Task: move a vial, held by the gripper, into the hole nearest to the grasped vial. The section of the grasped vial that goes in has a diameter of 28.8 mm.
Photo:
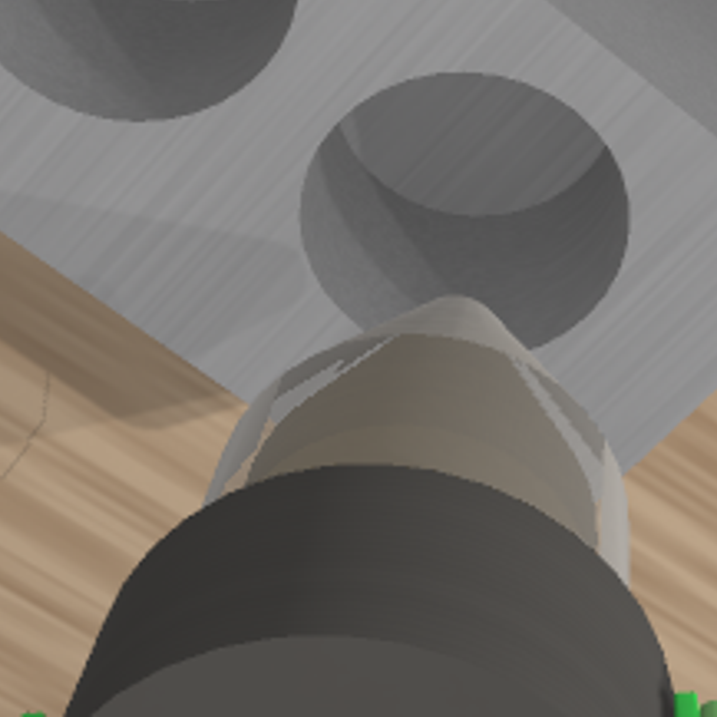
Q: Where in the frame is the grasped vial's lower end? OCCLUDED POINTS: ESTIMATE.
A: (456, 334)
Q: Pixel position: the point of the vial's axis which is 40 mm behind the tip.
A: (394, 655)
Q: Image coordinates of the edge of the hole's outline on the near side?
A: (478, 72)
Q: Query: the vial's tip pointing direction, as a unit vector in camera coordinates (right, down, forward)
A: [0.04, -0.28, 0.96]
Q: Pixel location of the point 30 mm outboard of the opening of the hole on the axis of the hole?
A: (446, 423)
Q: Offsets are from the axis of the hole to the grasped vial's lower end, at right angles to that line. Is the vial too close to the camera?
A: No.
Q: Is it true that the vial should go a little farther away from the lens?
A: No
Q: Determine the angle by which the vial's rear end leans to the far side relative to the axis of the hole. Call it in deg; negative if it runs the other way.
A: -4
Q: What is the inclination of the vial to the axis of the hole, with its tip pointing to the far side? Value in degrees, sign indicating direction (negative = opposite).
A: 4
